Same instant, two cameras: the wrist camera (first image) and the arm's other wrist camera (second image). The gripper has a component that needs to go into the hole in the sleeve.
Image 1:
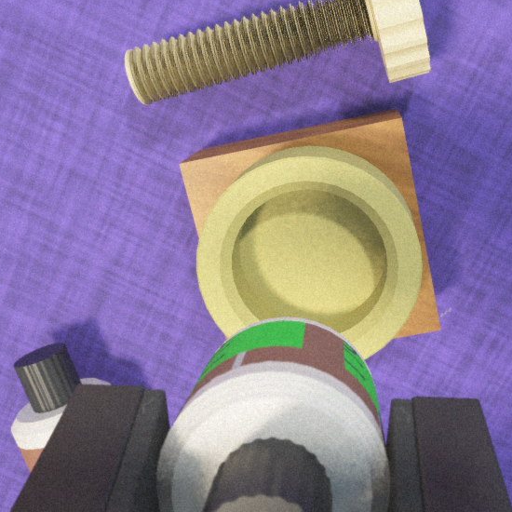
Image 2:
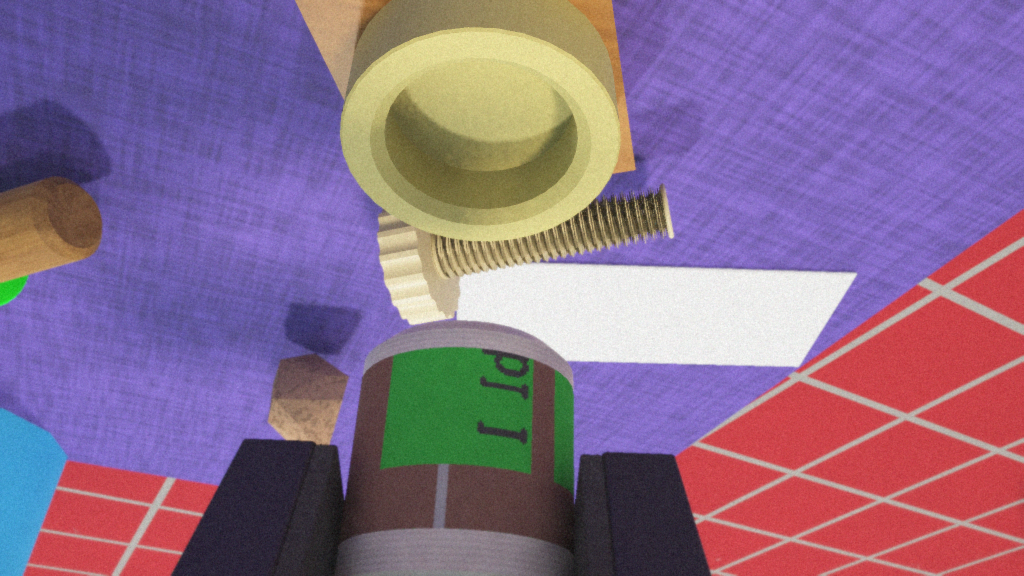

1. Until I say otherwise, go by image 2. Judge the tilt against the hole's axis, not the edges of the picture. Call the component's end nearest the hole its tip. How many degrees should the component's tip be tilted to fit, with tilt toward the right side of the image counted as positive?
-2°
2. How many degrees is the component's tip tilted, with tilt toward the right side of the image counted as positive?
2°
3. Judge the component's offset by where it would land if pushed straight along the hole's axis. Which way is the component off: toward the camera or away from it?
Toward the camera, 5.3 mm.
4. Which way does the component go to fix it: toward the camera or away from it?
Away from the camera, 5.3 mm.
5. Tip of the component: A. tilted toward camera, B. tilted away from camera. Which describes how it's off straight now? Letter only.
A
